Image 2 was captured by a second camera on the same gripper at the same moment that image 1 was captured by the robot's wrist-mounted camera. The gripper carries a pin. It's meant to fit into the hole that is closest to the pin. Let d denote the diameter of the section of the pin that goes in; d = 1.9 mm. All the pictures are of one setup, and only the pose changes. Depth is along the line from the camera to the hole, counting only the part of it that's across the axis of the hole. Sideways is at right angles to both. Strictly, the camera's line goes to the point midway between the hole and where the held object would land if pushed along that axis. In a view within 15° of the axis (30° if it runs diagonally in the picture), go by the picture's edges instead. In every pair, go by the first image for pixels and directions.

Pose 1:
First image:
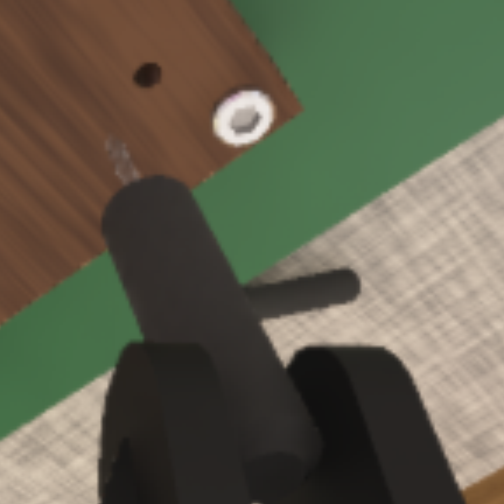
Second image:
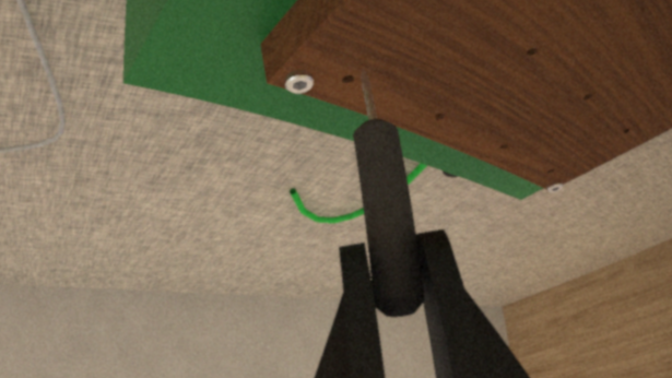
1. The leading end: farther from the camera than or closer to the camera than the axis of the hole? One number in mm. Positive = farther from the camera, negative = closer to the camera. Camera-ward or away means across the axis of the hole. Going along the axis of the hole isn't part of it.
+3.5
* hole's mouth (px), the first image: (147, 76)

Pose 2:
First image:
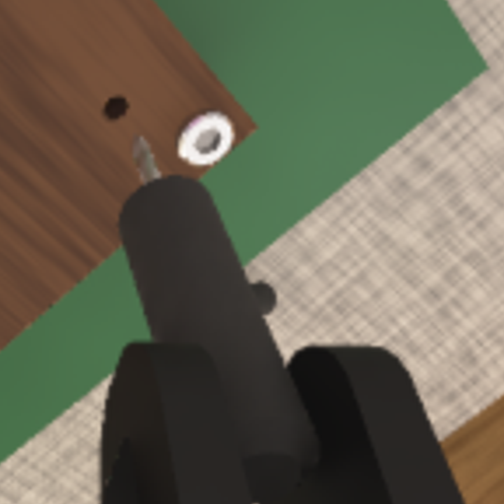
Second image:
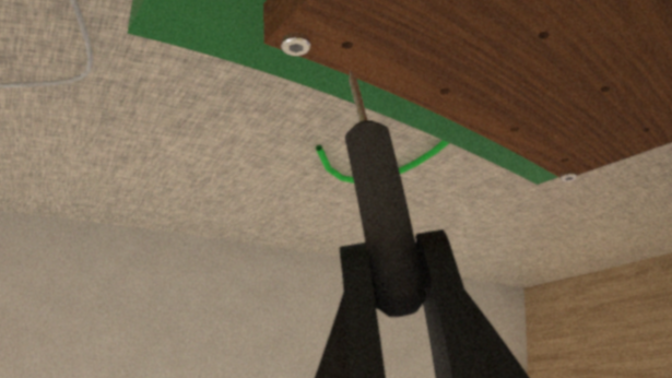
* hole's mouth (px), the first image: (115, 108)
